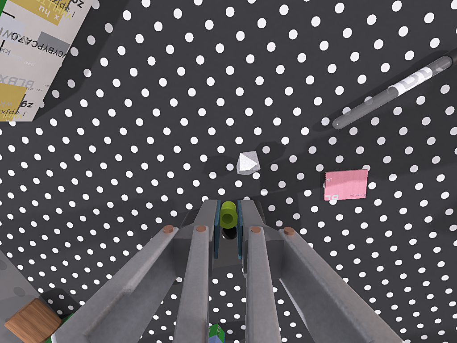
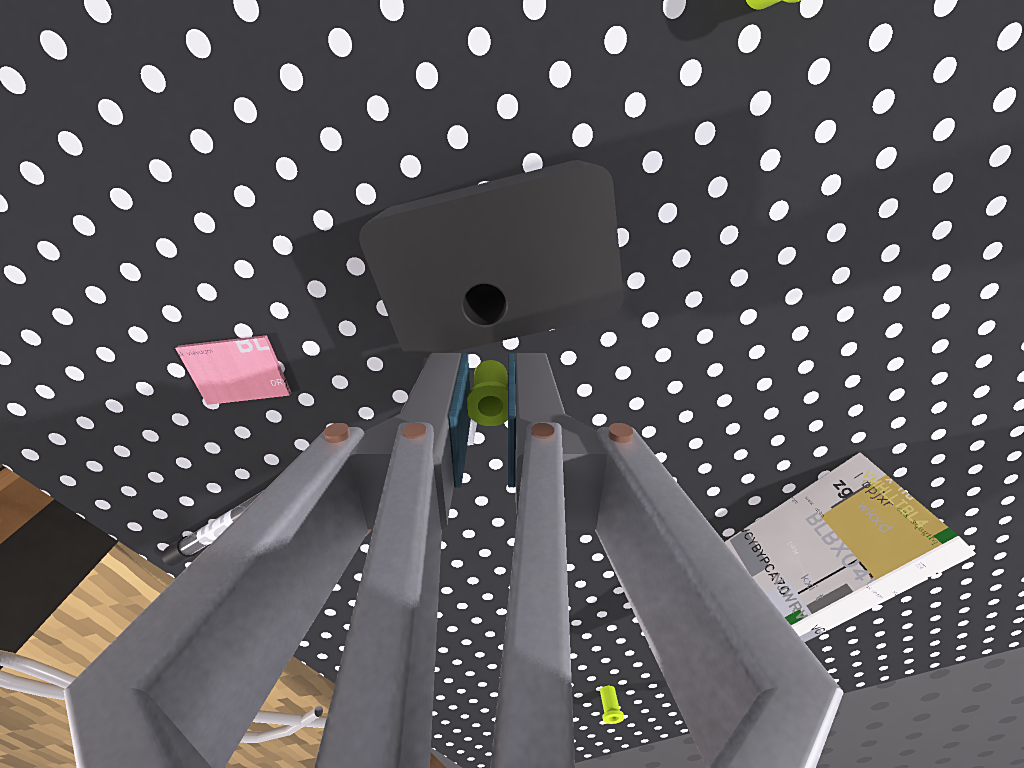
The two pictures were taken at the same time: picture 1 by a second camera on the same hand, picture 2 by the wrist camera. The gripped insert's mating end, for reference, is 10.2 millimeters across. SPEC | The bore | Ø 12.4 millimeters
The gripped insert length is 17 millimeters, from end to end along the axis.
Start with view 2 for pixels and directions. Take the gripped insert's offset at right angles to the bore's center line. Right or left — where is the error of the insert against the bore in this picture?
Right
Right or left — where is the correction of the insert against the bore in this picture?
Left
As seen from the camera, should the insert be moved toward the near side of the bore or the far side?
near
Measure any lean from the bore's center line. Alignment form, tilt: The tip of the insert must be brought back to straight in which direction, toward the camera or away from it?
The tip must be brought back 2° away from the camera.
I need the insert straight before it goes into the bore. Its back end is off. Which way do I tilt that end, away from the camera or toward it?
Toward the camera.
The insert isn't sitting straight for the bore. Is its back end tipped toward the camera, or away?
Away
